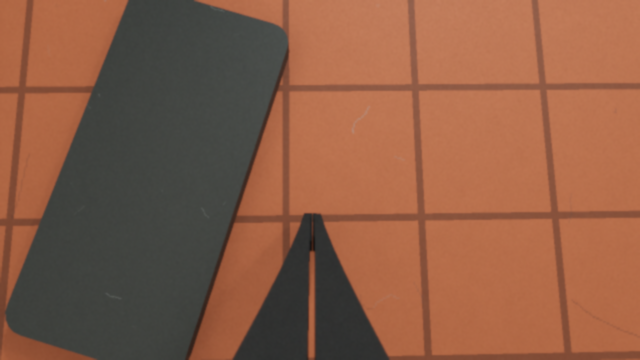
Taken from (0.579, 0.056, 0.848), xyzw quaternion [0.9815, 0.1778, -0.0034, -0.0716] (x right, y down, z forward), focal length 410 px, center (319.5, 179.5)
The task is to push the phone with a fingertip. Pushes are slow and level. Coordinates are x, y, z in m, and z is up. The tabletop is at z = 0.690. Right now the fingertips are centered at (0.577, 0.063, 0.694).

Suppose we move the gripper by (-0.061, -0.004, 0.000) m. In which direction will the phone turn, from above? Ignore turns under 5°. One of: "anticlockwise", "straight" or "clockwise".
straight
